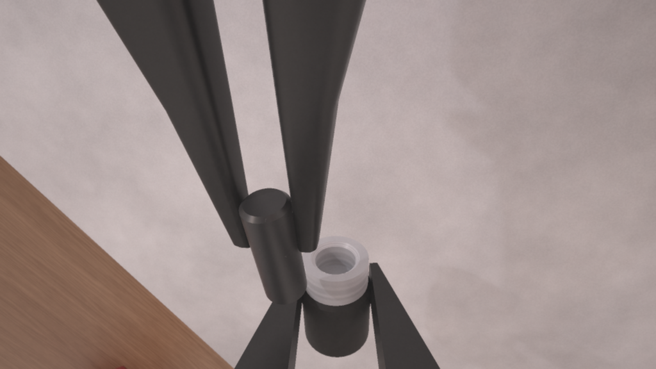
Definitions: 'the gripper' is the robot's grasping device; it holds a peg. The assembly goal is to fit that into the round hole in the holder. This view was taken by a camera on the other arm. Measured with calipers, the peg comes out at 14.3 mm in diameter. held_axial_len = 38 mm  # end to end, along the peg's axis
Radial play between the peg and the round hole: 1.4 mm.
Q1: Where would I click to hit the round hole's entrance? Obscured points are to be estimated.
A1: (335, 256)
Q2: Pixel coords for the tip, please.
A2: (286, 287)
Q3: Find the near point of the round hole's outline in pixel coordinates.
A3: (337, 271)
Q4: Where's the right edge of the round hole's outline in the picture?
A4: (355, 255)
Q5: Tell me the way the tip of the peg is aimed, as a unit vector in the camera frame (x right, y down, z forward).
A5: [0.08, 0.79, 0.61]
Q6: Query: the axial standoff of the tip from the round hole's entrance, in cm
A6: 0.90 cm
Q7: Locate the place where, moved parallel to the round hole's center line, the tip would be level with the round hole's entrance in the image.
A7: (288, 306)
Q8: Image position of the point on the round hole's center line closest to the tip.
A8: (335, 239)
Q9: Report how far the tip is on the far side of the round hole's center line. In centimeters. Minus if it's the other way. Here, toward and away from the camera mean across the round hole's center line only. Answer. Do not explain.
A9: -2.36
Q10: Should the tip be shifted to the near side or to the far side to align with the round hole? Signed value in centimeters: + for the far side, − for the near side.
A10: 2.36
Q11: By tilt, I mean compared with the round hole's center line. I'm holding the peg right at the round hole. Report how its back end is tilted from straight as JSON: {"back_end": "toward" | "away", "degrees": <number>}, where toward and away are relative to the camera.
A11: {"back_end": "toward", "degrees": 7.8}
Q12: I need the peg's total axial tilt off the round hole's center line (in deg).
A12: 8.6°
